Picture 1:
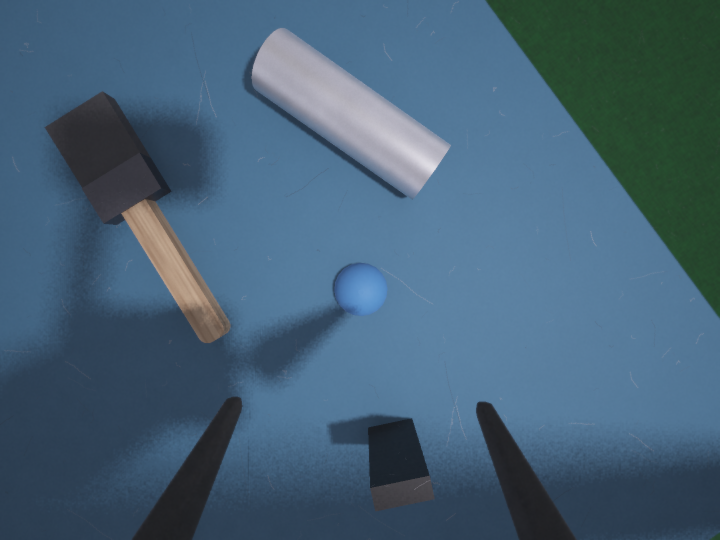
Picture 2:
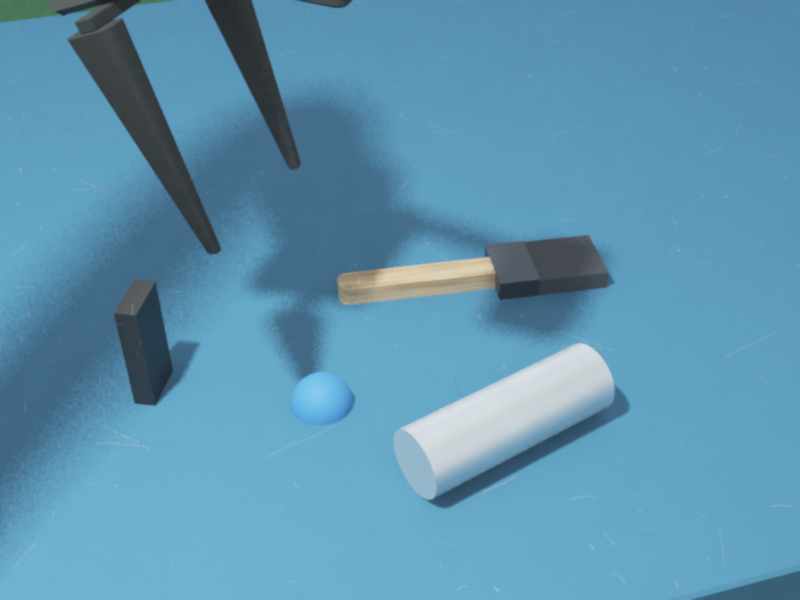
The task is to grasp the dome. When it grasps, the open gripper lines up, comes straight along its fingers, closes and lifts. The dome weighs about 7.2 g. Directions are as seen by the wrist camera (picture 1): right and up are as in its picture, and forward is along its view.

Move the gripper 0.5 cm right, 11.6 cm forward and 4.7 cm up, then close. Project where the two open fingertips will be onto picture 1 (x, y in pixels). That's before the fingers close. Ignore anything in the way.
(305, 268) and (427, 270)

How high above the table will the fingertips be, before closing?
0.9 cm

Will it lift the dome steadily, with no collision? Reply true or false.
false
